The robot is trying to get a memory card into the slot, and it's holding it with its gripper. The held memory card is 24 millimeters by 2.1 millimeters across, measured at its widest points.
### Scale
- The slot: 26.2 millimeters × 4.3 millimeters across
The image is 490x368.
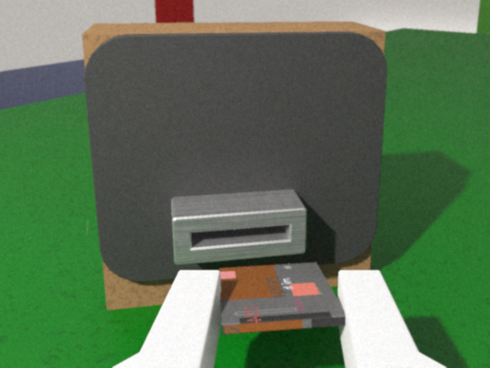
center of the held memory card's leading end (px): (268,269)
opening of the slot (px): (241,236)
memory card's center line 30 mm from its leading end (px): (283,320)
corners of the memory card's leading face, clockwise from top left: (219,267), (316,262), (316,270), (219,276)
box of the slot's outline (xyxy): [191, 225, 289, 248]
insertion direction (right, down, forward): [-0.20, -0.29, 0.94]
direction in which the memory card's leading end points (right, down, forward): [-0.12, -0.10, 0.99]
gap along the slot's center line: 12.9 mm
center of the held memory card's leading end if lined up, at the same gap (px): (248,261)
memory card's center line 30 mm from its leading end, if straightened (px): (295,346)
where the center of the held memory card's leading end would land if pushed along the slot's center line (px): (259,244)

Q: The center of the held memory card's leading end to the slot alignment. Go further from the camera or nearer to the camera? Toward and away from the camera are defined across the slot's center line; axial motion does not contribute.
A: nearer

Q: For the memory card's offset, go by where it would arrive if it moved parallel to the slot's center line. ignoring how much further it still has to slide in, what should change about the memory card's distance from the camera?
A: make it closer

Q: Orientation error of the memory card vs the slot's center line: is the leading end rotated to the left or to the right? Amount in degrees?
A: right, 1°

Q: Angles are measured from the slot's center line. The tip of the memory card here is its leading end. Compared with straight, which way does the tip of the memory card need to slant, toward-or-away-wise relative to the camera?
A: Toward the camera

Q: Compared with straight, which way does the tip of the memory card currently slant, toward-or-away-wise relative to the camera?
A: Away from the camera

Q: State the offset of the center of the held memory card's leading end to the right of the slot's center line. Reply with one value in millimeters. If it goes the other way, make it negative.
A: +3.9
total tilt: 12°
